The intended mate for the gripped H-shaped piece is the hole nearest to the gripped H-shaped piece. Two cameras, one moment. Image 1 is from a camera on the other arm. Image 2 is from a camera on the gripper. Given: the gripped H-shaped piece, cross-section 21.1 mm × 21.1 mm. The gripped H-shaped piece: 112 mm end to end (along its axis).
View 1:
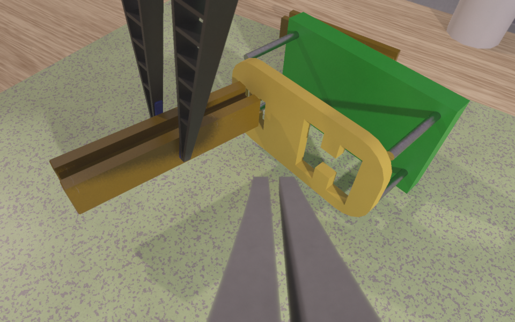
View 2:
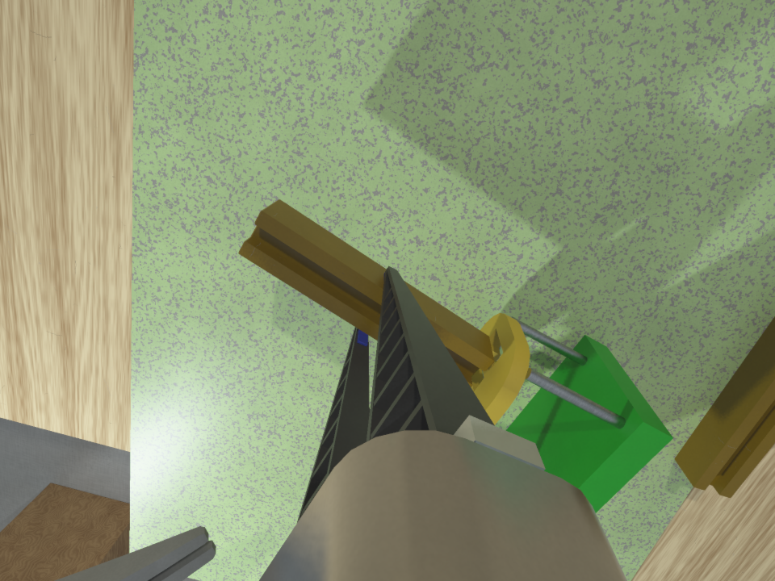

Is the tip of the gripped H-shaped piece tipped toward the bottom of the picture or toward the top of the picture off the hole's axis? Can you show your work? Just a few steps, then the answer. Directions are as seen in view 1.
Tip at (249, 103)
50 mm back along its center line: (177, 136)
If it were straight, that would be at (181, 141)
The difference has a component of 6.6 px toward the top of the picture
At about 1.83 px/mm, that's 6.6 / 1.83 = 3.6 mm
Its rear end leans asin(3.6 / 50) = 4° that way, so its tip points toward the bottom of the picture
So: down

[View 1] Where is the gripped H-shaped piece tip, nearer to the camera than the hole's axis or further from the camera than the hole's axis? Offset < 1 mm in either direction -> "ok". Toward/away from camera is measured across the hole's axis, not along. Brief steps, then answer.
View 1: tip at (249, 103), hole at (252, 107)
View 2: tip at (477, 365), hole at (485, 359)
Let g be the gap along the axis, d the offset away from view 1's camera, and s the offset downward in view 1
s ≈ -2.9 mm
In view 1 it looks 0.1 mm out along the axis: 0.85 g + 0.52 d = 0.1
In view 2 it looks 4.0 mm across the axis (down is positive): -0.9 d + 0.44 s = 4.0
Solving: g = 3.7 mm, d = -5.9 mm
So: nearer

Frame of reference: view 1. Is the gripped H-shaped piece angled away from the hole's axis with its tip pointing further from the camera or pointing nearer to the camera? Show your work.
Tip at (249, 103)
50 mm back along its center line: (177, 136)
If it were straight, that would be at (181, 141)
The difference has a component of 1.7 px further from the camera
At about 0.6 px/mm, that's 1.7 / 0.6 = 2.8 mm
Its rear end leans asin(2.8 / 50) = 3° that way, so its tip points nearer to the camera
So: nearer

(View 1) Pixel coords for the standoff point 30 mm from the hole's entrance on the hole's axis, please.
(214, 128)

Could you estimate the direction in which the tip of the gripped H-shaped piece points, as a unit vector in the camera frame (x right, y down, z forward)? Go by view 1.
[0.79, -0.43, 0.43]

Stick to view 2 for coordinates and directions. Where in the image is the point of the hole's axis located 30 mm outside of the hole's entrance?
(428, 328)

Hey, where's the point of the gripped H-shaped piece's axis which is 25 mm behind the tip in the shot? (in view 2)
(431, 335)

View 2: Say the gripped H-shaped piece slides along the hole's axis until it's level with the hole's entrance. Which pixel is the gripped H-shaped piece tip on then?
(484, 369)

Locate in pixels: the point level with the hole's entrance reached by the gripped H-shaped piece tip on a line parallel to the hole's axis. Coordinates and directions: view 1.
(254, 101)

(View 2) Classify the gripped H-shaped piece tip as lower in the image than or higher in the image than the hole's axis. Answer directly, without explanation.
lower

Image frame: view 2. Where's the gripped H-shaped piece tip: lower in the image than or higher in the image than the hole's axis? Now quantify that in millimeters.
4.1 mm lower
